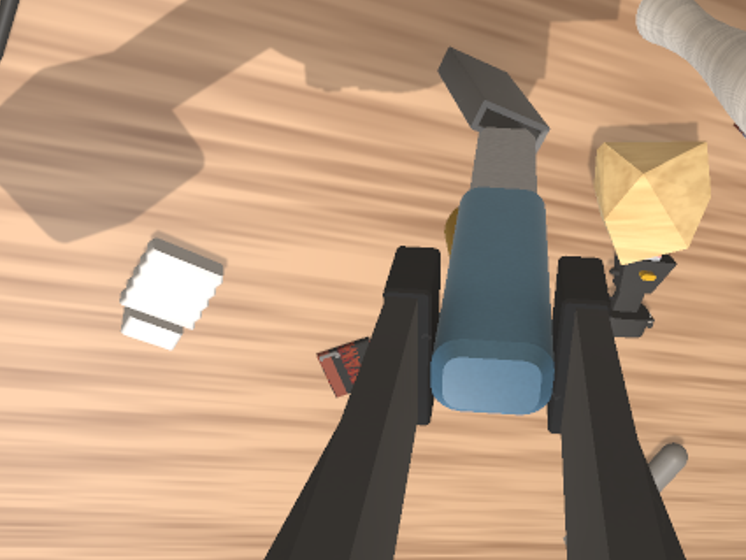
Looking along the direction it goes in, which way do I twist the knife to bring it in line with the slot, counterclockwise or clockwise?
Twist it 25° clockwise.

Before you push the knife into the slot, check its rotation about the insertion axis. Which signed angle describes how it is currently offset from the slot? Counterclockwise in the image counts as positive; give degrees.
+25°

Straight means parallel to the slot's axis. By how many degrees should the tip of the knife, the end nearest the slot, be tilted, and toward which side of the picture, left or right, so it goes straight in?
17° to the left

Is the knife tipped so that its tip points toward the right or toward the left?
Its tip points toward the right.

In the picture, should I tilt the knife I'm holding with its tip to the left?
Yes

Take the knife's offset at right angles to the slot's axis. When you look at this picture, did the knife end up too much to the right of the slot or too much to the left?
left

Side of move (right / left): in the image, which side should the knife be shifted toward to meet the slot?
Right

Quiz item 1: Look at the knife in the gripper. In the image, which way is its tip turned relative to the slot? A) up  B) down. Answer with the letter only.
B

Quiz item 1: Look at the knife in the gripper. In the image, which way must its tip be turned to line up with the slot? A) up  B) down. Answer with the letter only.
A

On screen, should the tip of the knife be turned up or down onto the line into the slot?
up

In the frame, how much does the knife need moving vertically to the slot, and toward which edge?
1 mm, toward the bottom edge

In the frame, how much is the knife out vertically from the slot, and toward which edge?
1 mm, toward the top edge
